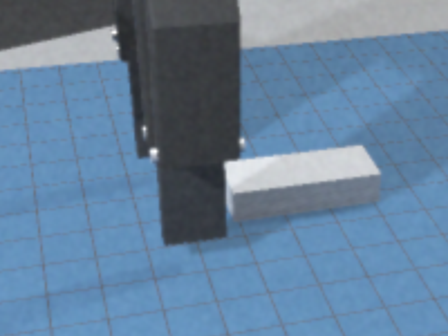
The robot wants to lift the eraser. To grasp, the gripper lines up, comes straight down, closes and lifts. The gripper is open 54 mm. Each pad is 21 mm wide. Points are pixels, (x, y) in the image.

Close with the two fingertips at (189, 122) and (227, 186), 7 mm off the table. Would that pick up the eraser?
No
